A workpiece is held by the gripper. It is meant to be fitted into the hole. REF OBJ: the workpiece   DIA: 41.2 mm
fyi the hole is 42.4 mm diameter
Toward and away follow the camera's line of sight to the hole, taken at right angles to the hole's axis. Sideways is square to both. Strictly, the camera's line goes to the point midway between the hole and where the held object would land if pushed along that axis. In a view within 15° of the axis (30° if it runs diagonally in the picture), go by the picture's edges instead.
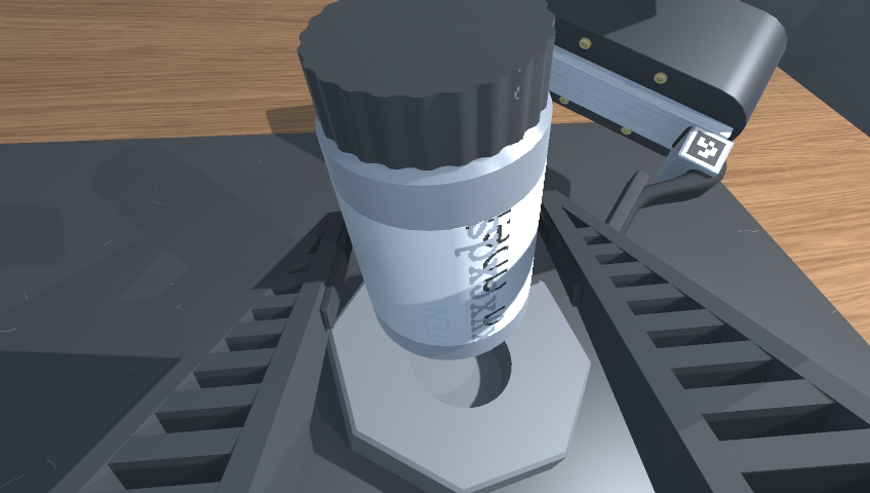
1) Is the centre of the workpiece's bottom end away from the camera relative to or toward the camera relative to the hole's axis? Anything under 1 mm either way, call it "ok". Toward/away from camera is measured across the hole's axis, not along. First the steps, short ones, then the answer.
Leading end at (449, 293), hole at (461, 356)
Gap along the axis ≈ 68.9 mm
Pushed straight in, it lands at (414, 394)
Its miss has a component of 53.5 px toward the camera
Scale that way ≈ 2.34 px/mm
Offset = 53.5 / 2.34 = 22.9 mm
Answer: toward
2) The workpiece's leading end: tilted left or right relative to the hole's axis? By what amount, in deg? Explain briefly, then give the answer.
Leading end at (449, 293)
50 mm back along its center line: (435, 141)
If it were straight, that would be at (501, 144)
The difference has a component of 61.5 px left
At about 5.29 px/mm, that's 61.5 / 5.29 = 11.6 mm
Its upper end leans asin(11.6 / 50) = 13° that way, so its leading end points right
Answer: 13 deg right
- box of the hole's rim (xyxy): [409, 311, 511, 407]
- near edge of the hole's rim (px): (443, 402)
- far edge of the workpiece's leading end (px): (471, 242)
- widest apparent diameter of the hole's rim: 105 px
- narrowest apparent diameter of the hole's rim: 92 px
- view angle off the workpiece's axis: 35 deg
